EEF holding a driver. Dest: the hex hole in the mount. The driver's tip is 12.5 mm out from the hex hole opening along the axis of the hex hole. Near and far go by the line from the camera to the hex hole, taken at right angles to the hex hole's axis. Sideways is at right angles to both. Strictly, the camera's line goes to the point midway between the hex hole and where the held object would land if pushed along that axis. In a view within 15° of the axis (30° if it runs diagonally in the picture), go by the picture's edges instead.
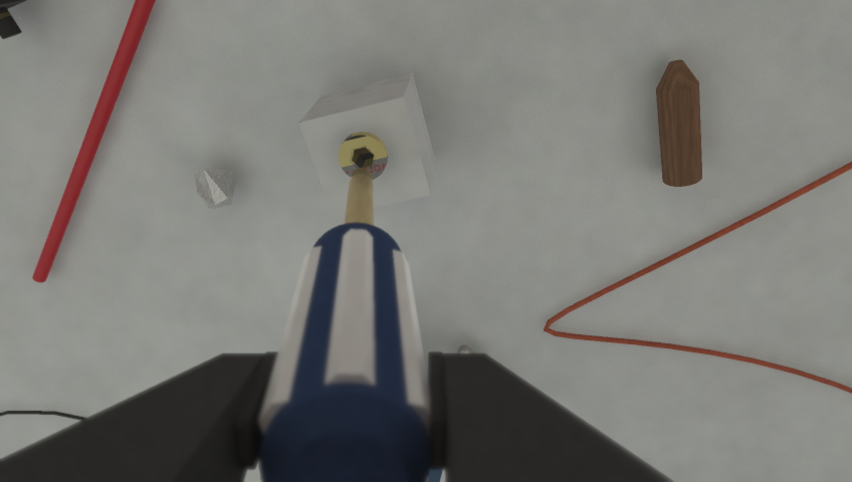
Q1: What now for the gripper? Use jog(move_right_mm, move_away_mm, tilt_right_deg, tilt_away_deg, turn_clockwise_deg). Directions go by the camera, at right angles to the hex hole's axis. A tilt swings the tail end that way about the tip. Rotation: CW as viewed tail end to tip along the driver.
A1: jog(-2.2, -0.8, -5, 11, 3)
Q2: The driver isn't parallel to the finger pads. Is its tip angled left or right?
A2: Left
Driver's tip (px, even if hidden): (361, 177)
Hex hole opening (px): (362, 158)
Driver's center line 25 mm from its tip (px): (360, 199)
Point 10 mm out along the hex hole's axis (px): (357, 169)
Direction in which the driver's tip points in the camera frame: [-0.08, -0.37, 0.92]
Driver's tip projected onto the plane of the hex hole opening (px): (367, 163)
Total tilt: 12°
